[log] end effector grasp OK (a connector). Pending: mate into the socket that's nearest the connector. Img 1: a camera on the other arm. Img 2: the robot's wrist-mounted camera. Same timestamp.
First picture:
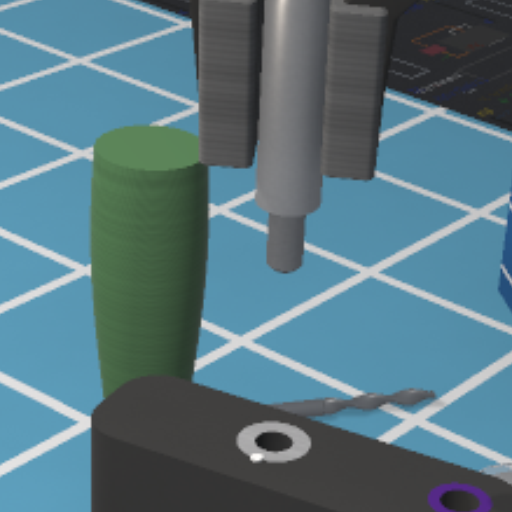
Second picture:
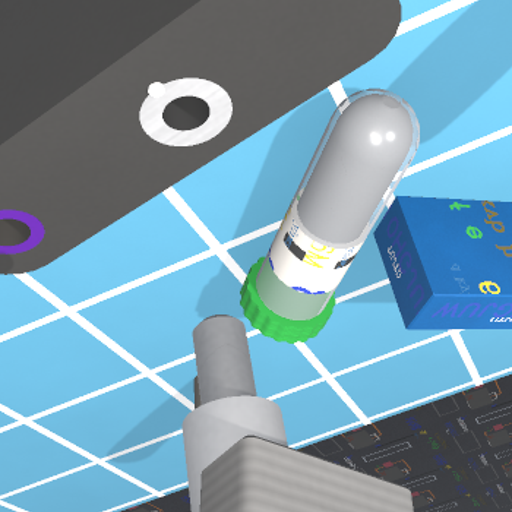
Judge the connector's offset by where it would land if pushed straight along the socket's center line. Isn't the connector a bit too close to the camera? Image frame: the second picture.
Yes
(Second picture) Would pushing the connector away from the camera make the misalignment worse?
No
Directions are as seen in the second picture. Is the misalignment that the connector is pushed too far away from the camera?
No
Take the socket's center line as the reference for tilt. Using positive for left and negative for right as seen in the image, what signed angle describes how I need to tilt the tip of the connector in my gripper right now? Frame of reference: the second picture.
2°
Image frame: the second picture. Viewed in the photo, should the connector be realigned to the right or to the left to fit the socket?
Right
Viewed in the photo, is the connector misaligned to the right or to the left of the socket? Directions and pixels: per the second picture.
Left
